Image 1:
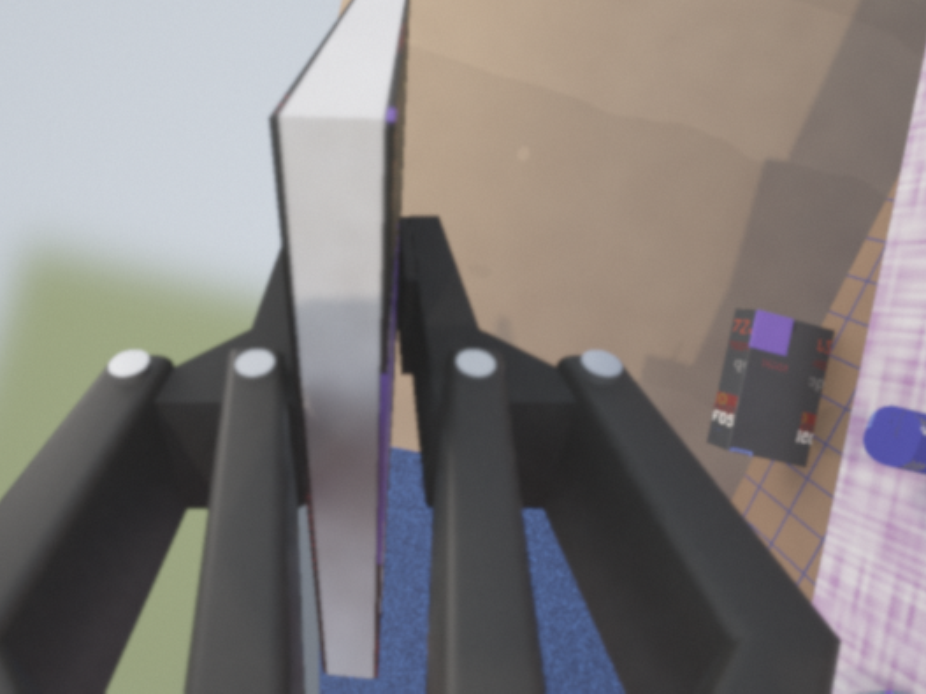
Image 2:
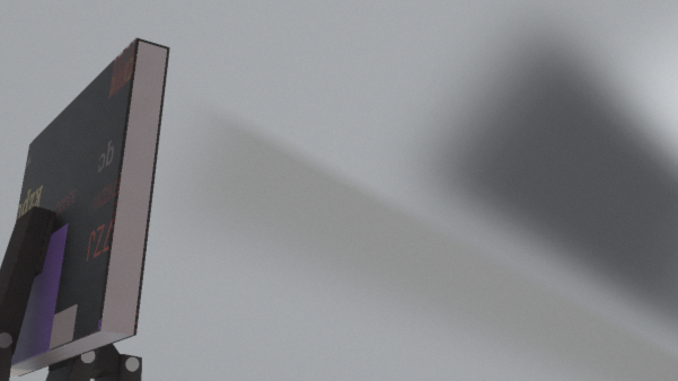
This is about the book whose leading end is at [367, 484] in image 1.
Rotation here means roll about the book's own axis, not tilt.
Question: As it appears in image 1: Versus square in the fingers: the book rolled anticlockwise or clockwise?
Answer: clockwise
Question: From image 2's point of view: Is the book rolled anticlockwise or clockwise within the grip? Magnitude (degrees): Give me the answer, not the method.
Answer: anticlockwise, 5°
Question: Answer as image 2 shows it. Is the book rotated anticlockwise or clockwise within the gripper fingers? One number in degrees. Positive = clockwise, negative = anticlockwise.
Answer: -5
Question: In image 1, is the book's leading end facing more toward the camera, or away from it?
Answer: away
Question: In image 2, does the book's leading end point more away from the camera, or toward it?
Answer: toward
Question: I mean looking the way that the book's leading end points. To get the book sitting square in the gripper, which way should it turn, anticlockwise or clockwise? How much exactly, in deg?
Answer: anticlockwise, 5°
